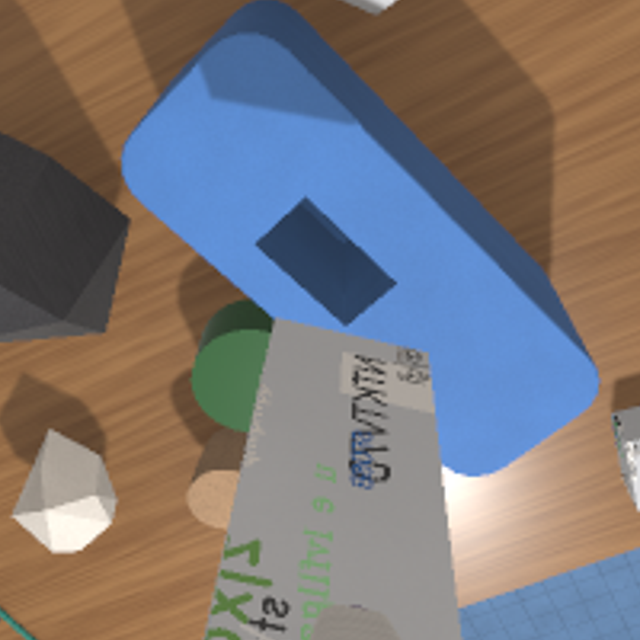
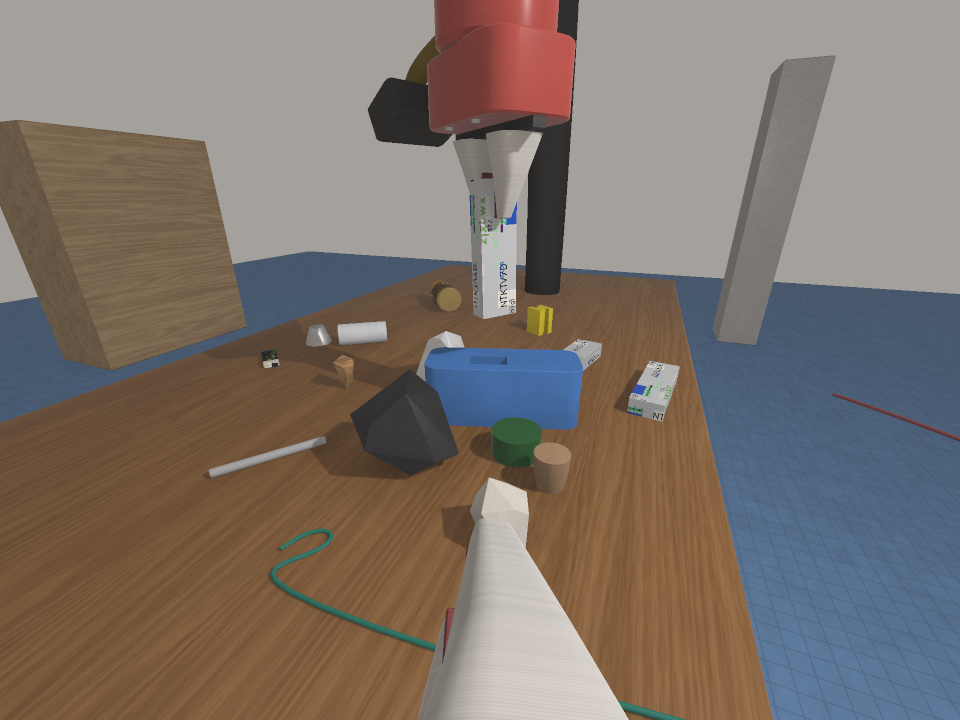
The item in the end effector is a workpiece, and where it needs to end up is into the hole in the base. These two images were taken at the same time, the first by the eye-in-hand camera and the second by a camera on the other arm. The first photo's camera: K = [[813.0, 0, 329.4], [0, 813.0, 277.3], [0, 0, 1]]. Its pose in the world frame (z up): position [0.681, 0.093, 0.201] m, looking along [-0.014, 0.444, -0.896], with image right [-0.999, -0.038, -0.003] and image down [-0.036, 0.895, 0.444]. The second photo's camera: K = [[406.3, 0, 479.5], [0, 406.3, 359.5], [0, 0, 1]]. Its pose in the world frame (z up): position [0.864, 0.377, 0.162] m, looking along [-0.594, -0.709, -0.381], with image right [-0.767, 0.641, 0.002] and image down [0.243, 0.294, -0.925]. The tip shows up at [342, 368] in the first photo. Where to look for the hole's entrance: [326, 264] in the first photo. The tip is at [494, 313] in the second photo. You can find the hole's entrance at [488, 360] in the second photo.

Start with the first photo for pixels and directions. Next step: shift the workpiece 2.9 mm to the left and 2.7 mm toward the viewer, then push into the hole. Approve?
Not yet. Swing the workpiece's back end 2 degrees to the right, pivoting on its tip. Twist it 32 degrees clockwise, as seen from its back end. Then make that move, and guide it straight in.
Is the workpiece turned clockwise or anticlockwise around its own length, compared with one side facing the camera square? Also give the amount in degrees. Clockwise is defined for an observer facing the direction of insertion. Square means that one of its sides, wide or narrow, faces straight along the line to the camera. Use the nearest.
11 degrees clockwise
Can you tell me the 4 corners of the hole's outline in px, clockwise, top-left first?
[254, 244], [305, 196], [397, 283], [345, 327]
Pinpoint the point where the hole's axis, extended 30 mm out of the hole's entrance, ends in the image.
[325, 337]
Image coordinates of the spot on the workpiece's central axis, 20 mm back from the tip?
[337, 442]
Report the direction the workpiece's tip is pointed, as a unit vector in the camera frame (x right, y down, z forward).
[0.05, -0.45, 0.89]
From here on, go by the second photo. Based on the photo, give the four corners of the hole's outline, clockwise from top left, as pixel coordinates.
[471, 356], [507, 356], [506, 364], [469, 363]
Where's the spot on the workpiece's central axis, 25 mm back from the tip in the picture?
[494, 278]
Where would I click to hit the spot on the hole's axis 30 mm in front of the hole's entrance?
[488, 321]
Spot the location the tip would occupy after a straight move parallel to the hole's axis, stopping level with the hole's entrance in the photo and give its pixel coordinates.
[493, 360]
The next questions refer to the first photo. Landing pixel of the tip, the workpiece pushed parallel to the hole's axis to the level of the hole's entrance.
[340, 275]
